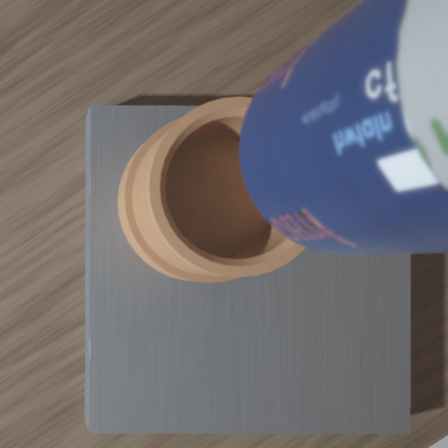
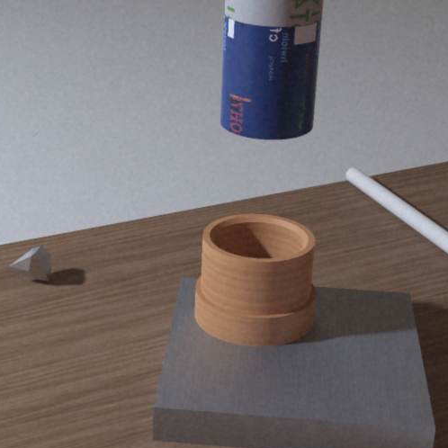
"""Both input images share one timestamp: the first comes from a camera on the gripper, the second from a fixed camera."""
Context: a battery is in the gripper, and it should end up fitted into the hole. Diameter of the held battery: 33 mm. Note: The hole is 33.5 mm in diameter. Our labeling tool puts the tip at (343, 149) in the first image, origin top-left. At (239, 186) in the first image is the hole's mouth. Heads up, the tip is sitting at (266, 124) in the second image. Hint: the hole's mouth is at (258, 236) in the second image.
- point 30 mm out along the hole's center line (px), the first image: (299, 165)
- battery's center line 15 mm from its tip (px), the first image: (405, 127)
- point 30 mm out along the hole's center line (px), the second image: (263, 161)
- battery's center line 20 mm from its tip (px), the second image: (269, 69)
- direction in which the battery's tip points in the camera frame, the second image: [-0.03, 0.90, 0.43]
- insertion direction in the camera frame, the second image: [-0.03, 0.90, 0.43]
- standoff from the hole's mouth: 44.0 mm
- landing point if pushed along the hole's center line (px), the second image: (259, 236)
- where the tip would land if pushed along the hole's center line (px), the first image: (240, 186)

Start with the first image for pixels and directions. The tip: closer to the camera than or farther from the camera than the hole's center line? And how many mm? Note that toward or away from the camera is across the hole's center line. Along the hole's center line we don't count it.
0.2 mm farther

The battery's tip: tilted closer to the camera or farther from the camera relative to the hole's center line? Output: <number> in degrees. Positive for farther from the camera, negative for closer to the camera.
0
